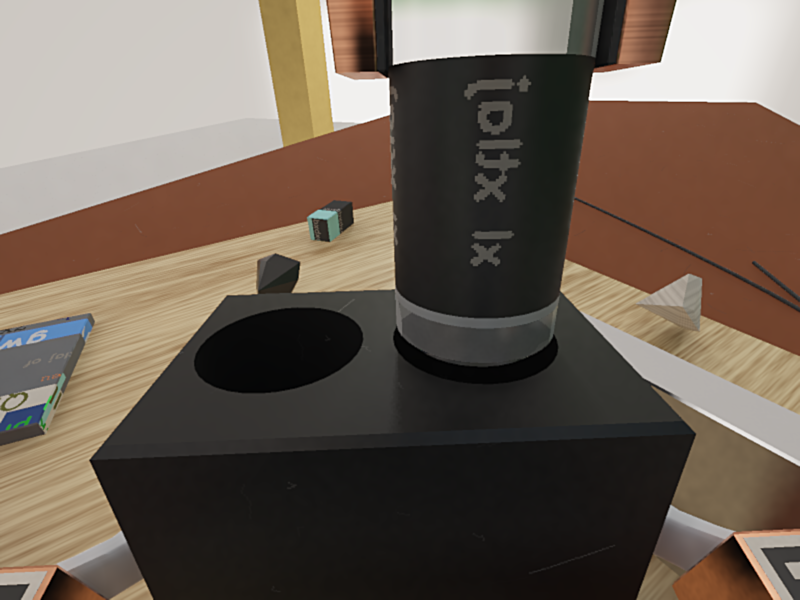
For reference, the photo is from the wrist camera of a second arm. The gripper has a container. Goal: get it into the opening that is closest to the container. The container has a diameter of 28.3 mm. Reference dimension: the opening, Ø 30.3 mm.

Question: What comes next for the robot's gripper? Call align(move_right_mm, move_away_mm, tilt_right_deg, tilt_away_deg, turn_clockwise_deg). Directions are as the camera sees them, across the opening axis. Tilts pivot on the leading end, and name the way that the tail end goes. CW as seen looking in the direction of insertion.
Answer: align(0.2, 0.0, 0, 0, 0)

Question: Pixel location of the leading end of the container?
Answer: [472, 329]

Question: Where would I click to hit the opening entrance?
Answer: [473, 335]

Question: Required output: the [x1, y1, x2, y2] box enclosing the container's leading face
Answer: [407, 301, 540, 366]

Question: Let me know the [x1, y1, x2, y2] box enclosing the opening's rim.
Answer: [393, 301, 558, 384]

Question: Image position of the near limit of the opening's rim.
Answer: [470, 383]

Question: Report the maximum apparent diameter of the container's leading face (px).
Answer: 133 px

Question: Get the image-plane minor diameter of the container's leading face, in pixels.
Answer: 64 px

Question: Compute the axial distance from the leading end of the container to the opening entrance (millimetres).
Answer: 1.3 mm

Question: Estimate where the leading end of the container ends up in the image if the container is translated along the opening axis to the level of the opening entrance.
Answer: [472, 335]

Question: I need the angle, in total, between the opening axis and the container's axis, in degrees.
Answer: 0.0 degrees
